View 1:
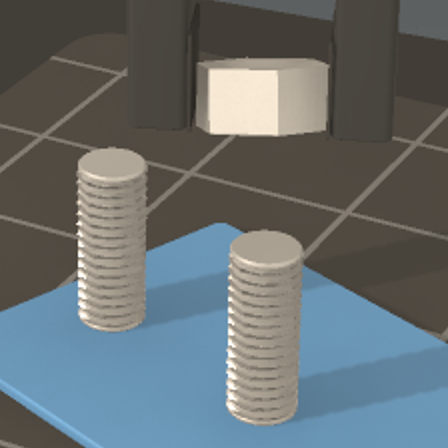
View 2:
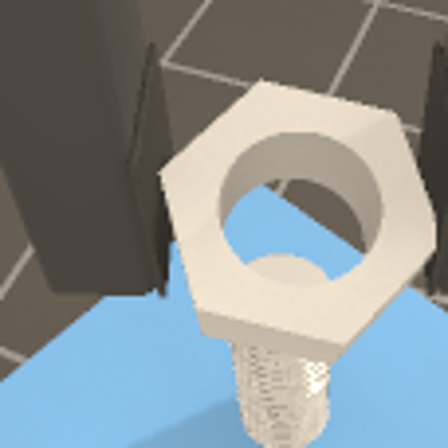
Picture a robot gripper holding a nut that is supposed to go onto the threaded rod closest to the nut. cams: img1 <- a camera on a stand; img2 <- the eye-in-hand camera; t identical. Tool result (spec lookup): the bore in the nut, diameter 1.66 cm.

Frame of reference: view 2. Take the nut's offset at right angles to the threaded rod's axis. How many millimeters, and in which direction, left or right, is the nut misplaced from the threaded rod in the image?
2 mm, right
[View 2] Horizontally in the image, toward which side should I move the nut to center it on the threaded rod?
The left.
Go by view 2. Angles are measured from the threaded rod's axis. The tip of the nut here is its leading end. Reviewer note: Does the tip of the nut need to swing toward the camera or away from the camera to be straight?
The tip needs to swing 20° toward the camera.
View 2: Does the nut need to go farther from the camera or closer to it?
Farther from the camera, by 8 mm.
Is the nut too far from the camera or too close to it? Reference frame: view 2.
Too close to the camera, by 8 mm.
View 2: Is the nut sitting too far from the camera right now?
No
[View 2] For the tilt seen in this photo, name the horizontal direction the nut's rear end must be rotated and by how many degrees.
Left, 3°
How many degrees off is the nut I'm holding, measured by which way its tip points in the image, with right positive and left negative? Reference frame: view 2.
-3°
